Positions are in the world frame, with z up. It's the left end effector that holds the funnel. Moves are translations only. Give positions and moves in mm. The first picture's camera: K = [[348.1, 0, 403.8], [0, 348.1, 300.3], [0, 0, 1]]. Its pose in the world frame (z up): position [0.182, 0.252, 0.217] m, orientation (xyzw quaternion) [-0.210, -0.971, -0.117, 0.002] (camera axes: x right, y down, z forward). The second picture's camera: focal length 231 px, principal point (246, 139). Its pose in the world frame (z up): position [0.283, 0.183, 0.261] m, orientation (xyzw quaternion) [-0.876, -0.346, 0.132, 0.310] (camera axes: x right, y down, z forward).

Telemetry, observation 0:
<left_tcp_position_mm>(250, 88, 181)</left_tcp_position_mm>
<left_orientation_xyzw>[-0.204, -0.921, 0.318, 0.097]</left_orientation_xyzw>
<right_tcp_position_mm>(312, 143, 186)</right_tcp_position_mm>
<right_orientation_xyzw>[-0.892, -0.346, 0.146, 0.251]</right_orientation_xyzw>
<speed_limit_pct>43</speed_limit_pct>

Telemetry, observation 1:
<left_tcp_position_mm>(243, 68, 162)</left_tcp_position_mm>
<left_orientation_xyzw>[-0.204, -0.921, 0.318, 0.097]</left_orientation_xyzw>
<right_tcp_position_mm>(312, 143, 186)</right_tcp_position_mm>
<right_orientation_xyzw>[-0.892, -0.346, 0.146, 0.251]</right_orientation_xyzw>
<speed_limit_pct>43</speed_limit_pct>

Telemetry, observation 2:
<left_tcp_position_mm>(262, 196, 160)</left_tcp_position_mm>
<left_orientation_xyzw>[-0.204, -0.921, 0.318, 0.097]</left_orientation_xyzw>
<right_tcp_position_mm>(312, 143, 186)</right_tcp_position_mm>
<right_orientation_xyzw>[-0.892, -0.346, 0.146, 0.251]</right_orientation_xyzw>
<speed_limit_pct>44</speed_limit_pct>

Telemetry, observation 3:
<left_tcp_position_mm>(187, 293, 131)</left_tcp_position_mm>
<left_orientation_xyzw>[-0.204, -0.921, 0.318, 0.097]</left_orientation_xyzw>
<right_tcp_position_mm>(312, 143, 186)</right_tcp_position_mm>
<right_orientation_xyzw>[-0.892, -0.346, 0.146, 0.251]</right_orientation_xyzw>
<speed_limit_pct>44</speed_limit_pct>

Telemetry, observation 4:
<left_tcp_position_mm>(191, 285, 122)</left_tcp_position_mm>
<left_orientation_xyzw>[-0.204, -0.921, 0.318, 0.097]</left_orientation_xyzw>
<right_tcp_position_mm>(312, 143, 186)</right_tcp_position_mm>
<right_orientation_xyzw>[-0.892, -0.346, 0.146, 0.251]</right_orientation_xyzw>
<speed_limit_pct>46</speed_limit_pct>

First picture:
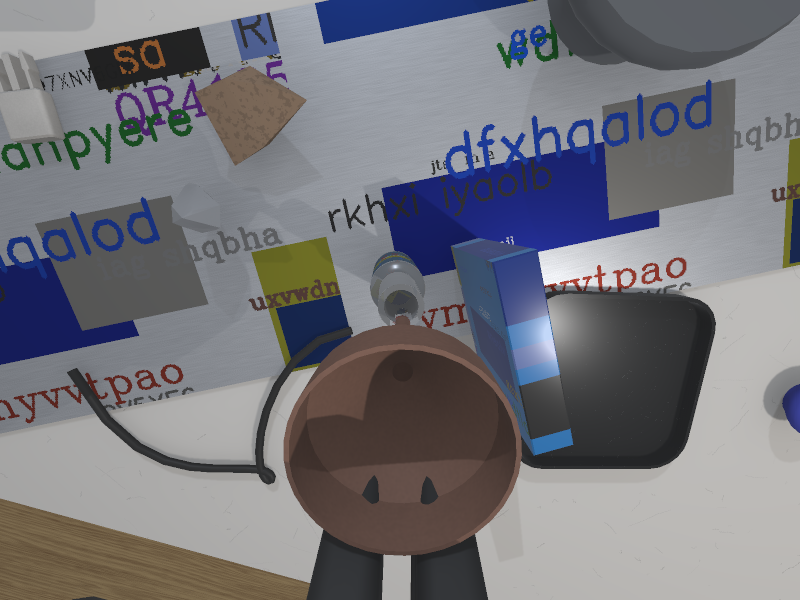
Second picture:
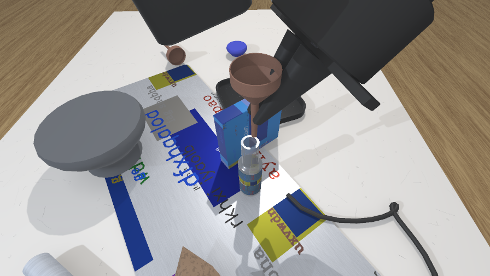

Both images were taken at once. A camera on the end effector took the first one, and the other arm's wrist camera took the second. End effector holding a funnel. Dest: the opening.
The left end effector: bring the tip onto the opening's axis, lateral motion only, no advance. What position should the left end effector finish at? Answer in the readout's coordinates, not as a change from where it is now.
(189, 281, 122)

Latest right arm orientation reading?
[-0.892, -0.346, 0.146, 0.251]
